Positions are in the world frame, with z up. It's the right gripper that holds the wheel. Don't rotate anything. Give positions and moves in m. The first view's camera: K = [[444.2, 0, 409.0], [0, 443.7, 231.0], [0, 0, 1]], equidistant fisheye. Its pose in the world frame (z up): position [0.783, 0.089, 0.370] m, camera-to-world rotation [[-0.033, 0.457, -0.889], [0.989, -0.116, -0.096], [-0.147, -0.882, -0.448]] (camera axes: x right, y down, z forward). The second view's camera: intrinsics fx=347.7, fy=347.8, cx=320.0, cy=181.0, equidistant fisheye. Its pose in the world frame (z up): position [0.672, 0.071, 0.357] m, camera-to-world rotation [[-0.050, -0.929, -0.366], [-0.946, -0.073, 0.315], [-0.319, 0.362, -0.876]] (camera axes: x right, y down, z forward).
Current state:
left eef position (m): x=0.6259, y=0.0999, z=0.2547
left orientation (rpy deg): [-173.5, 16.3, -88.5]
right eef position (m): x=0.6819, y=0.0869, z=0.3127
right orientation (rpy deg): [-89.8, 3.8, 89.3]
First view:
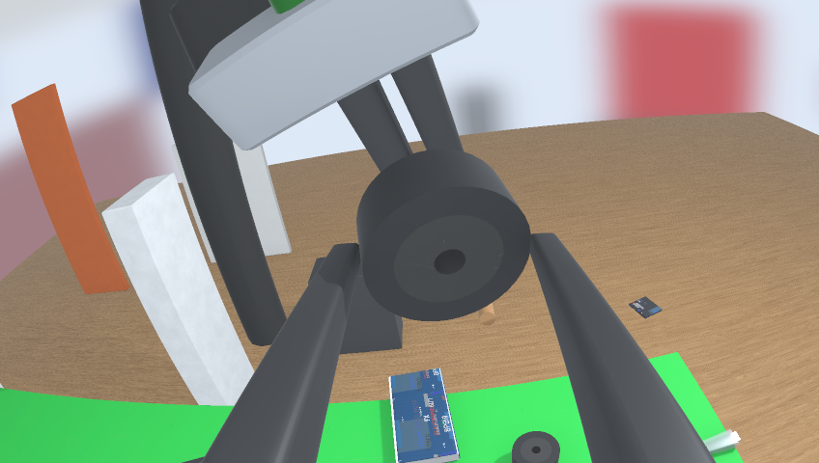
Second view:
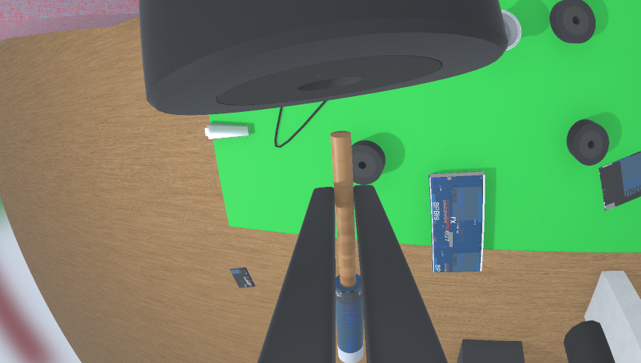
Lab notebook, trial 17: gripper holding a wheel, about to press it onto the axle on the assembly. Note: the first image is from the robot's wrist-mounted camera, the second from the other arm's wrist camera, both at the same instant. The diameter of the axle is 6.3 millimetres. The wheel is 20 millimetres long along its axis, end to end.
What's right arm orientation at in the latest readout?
[-89.8, 3.8, 89.3]
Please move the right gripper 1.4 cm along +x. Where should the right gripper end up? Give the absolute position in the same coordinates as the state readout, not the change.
x=0.6959, y=0.0869, z=0.3127
